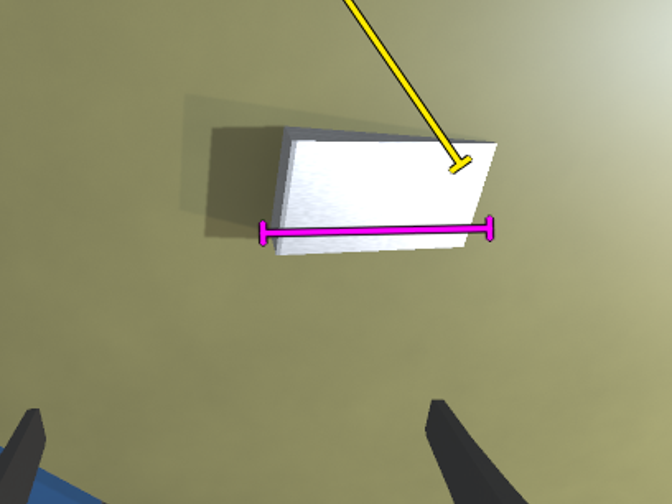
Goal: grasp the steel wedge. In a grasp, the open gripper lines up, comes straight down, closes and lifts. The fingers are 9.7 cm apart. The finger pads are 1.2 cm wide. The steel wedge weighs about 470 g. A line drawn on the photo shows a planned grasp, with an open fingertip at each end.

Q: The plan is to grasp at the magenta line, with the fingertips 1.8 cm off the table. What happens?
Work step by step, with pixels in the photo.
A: Open fingertips: (263, 233) and (489, 228)
Way in: clear.
The fingers overlap it by 0.6 cm from their tips.
They meet a corner or a slope.
That's too steep for friction to hold.
Answer: It slips out of the fingers as they lift.
